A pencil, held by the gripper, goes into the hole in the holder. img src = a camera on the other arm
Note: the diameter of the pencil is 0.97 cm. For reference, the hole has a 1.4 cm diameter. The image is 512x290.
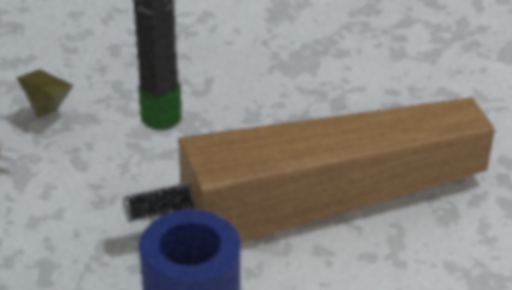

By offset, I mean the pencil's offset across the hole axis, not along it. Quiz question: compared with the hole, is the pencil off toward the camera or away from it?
Away from it
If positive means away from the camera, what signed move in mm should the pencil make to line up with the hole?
-23 mm
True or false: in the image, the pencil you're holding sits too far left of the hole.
True
